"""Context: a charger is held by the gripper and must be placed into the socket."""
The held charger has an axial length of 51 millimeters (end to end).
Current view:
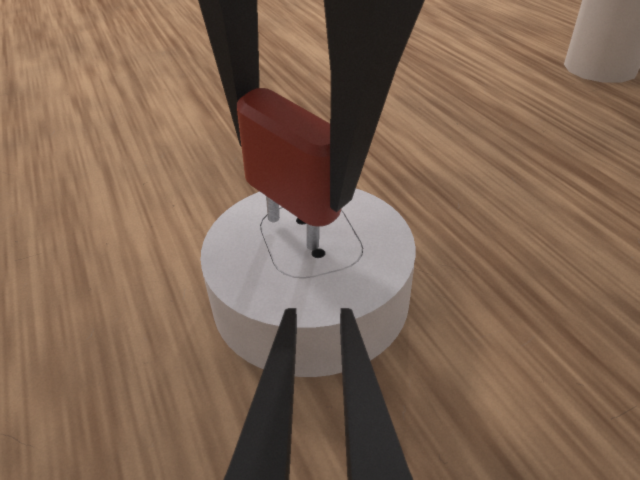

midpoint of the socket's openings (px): [310, 236]
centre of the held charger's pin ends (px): [292, 232]
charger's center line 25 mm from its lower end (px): [291, 181]
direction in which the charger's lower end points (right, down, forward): [-0.02, 0.63, 0.77]
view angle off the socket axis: 49.0°
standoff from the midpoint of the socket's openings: 1.8 mm
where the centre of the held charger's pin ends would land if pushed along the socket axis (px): [293, 236]
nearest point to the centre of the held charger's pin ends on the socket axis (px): [310, 232]
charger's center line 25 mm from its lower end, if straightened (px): [288, 173]
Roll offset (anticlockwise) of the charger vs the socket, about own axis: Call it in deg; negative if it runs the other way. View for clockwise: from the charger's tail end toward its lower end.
30.5
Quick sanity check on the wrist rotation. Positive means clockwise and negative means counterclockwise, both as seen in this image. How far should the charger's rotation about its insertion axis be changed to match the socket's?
30.5°
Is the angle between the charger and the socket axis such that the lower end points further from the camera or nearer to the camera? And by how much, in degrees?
9.3° further
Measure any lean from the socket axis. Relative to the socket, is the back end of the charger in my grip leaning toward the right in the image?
Yes
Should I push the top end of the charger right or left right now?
Left
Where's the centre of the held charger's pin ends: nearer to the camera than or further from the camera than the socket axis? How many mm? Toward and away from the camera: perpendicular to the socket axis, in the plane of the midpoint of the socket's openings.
0.7 mm further
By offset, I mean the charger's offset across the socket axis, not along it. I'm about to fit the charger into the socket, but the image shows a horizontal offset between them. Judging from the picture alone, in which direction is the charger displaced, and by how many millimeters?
Left, 6.1 mm.
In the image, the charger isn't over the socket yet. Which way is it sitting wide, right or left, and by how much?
Left, 6.1 mm
